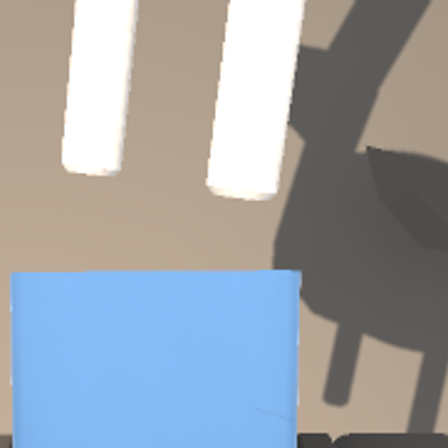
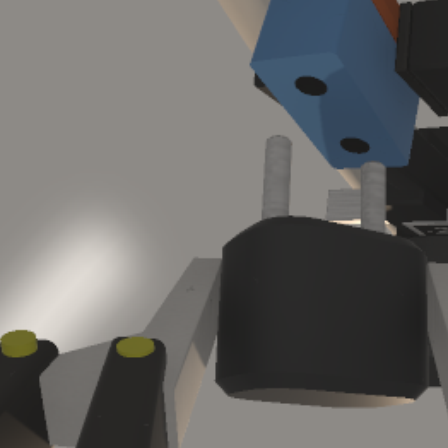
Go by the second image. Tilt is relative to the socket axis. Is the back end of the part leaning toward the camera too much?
No

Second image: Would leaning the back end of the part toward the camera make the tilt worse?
No

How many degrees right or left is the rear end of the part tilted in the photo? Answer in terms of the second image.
11° right.

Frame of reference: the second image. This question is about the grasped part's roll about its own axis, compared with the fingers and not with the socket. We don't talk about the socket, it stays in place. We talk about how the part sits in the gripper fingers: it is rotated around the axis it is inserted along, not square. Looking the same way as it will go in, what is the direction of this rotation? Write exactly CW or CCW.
CW

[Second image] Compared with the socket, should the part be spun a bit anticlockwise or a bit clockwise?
clockwise

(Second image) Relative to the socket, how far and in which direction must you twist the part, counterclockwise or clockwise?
Twist it 33° clockwise.

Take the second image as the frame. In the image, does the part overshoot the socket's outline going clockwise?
No.
